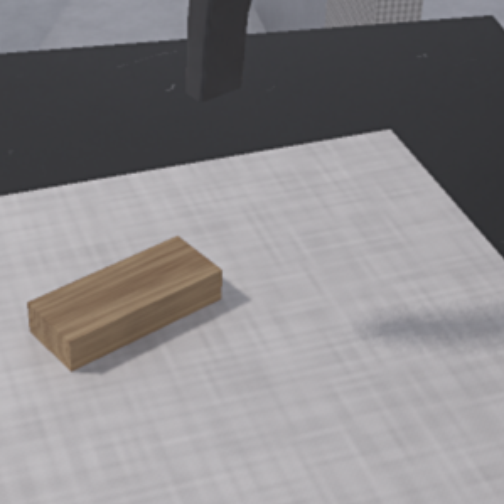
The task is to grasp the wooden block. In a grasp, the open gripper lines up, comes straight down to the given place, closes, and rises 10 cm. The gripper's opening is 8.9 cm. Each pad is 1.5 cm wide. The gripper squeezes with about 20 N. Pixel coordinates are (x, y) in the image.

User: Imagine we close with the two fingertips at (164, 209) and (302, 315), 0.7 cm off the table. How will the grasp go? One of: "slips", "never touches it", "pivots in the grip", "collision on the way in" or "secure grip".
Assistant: never touches it
